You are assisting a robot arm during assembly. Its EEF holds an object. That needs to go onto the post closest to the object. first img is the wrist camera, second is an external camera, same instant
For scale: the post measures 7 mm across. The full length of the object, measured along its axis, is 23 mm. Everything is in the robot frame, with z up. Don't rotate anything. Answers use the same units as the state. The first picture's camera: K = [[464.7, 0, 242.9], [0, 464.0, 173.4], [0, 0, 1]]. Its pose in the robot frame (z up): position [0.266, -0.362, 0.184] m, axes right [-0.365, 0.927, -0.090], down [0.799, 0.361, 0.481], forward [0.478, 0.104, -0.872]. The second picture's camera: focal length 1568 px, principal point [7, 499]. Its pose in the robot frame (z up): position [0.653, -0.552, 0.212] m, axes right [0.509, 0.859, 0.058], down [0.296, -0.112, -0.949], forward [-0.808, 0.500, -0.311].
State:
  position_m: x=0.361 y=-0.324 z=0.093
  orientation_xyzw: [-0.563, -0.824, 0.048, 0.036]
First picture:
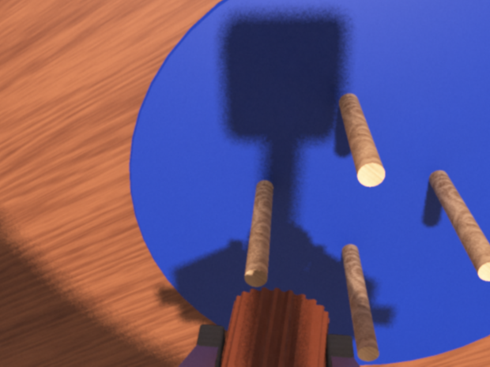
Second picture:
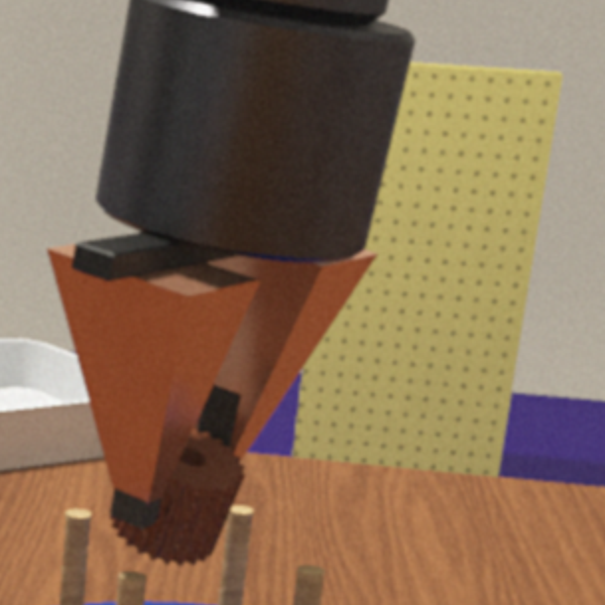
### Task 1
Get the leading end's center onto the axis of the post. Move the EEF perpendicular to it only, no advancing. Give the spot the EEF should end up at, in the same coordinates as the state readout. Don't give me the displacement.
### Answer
x=0.362 y=-0.332 z=0.093
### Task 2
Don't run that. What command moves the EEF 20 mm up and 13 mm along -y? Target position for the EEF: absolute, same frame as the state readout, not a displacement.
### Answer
x=0.361 y=-0.337 z=0.113
